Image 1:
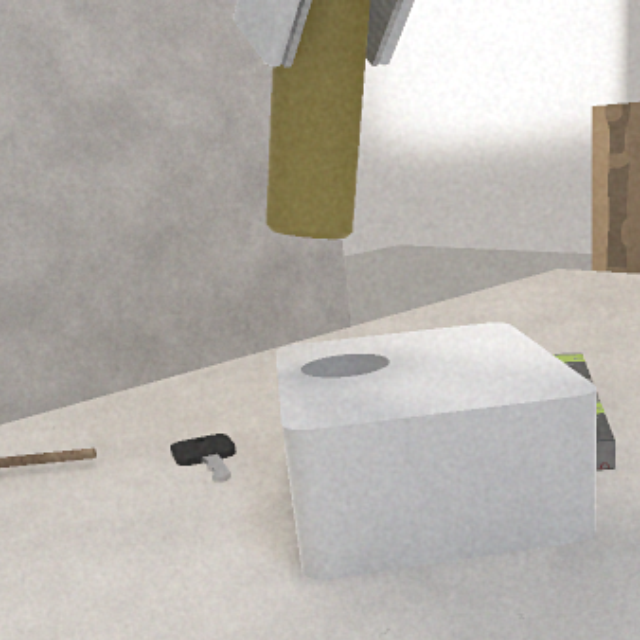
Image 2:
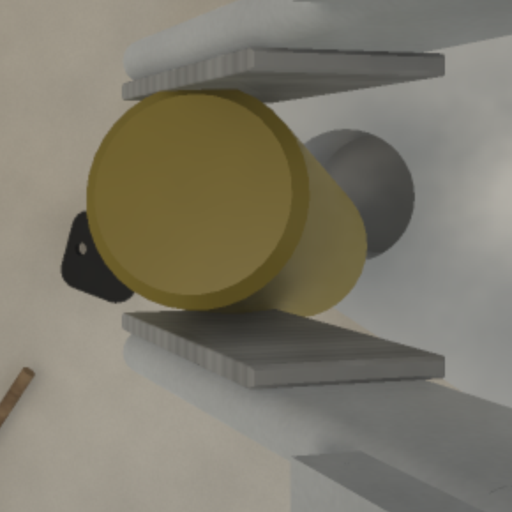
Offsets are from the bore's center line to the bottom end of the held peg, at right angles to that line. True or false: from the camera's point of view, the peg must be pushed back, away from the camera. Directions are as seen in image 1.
True
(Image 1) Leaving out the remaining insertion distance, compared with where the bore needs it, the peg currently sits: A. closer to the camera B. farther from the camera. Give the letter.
A
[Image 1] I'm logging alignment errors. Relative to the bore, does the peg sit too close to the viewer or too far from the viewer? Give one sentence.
It sits too close to the viewer.
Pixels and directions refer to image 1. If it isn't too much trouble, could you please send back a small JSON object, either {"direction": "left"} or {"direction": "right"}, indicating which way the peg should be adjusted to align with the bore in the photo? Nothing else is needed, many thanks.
{"direction": "right"}
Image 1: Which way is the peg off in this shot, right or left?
It's off to the left.
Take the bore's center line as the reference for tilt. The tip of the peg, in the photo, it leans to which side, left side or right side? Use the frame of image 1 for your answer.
left
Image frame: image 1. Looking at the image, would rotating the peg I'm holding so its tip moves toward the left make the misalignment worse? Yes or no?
Yes
